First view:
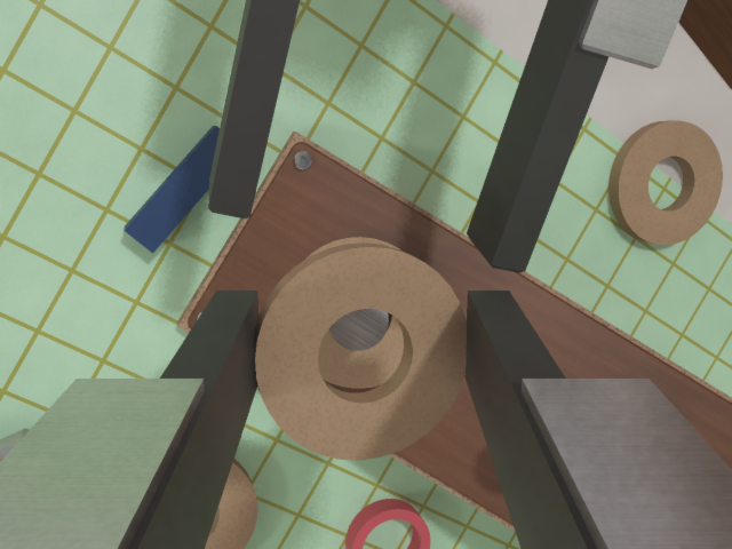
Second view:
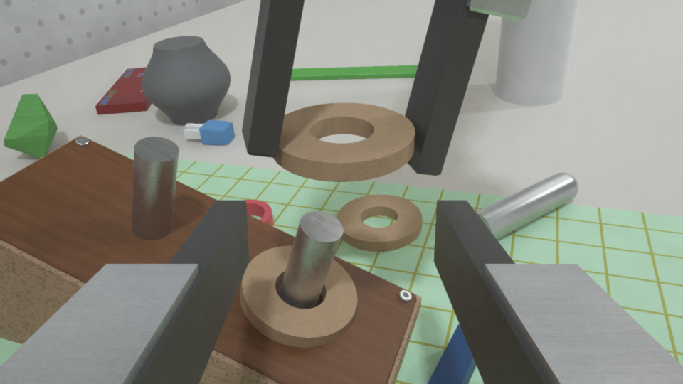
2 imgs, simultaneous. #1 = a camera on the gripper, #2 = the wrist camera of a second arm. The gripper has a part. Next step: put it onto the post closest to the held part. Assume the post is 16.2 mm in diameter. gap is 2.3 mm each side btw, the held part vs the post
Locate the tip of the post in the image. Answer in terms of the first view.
(358,320)
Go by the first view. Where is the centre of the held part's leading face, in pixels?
(358,348)
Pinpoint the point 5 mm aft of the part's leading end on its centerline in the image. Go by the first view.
(364,354)
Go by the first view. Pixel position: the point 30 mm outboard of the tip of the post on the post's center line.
(357,329)
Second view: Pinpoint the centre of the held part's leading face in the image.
(342,147)
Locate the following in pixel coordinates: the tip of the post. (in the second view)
(321,226)
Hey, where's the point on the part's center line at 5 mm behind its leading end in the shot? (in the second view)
(342,133)
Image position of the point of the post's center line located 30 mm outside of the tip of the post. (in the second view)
(343,160)
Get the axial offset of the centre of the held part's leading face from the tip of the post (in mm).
32.5
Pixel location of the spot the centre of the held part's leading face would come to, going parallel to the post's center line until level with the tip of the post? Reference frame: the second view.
(319,218)
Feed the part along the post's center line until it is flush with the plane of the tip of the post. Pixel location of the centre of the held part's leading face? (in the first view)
(359,335)
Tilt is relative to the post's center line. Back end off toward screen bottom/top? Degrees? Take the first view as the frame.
Toward screen bottom, 10.1°
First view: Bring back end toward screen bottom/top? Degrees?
Toward screen top, 10.1°
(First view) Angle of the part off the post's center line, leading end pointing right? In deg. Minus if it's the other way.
-14.4
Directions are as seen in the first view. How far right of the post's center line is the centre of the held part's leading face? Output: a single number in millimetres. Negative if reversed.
0.4
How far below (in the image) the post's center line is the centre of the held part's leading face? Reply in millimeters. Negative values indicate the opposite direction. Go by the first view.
4.0
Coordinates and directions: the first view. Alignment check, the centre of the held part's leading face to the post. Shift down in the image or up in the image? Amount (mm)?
4.0 mm up
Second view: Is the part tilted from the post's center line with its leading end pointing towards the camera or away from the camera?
towards
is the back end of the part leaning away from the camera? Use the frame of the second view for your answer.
yes
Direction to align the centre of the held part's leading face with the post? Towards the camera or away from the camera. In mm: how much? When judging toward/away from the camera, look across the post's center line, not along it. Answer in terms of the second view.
3.6 mm towards
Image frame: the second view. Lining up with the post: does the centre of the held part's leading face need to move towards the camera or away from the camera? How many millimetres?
3.6 mm towards
